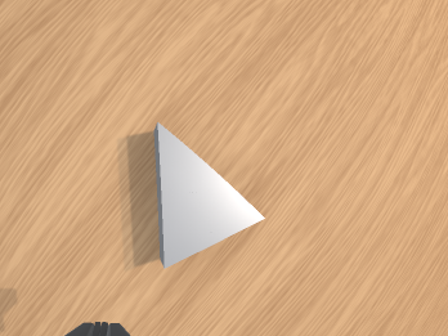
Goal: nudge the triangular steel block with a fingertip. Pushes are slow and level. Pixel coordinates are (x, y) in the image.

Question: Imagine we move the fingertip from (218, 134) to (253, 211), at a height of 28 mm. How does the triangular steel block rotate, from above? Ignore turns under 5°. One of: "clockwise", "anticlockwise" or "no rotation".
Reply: clockwise

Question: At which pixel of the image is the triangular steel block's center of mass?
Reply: (193, 202)

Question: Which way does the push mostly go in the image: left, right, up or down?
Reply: down
